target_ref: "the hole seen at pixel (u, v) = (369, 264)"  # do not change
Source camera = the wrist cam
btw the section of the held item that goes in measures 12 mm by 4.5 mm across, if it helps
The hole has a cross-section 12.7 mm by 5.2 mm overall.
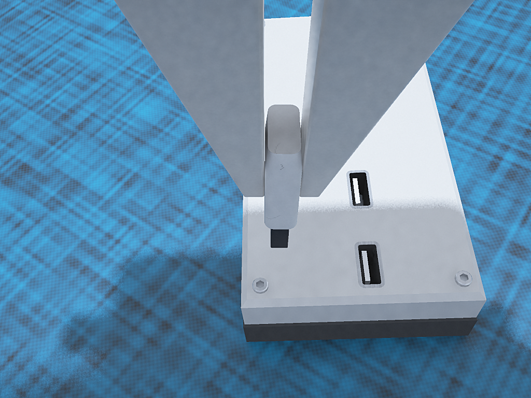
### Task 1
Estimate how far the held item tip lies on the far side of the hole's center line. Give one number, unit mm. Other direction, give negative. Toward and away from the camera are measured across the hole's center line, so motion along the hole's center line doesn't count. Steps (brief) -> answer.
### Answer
Tip at [278, 229], hole at [369, 264]
Gap along the axis ≈ 14.0 mm
Pushed straight in, it lands at [280, 255]
Its miss has a component of 2.9 px further from the camera
Scale that way ≈ 3.08 px/mm
Offset = 2.9 / 3.08 = 0.9 mm
Answer: 0.9
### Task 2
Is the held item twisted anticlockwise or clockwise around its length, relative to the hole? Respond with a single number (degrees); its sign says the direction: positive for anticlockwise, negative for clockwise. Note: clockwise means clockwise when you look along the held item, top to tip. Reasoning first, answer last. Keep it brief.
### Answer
Across its tip, its midline runs from [270, 229] to [287, 229]
Matched to the hole, that would run from [270, 229] to [287, 229]
So it's rolled about 0°
Answer: 0
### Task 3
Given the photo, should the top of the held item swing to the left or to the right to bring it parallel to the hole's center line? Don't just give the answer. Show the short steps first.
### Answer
Tip at [278, 229]
30 mm back along its center line: [282, 155]
If it were straight, that would be at [273, 157]
The difference has a component of 8.9 px to the right
At about 4.46 px/mm, that's 8.9 / 4.46 = 2.0 mm
Its top leans asin(2.0 / 30) = 4° that way, so its tip points to the left
Answer: left
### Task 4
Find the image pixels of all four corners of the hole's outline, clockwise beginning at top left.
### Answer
[357, 244], [375, 244], [381, 284], [362, 284]
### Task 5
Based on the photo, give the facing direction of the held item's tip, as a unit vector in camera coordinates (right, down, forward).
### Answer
[-0.01, 0.59, 0.81]
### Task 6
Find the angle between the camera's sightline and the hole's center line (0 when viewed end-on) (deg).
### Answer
29
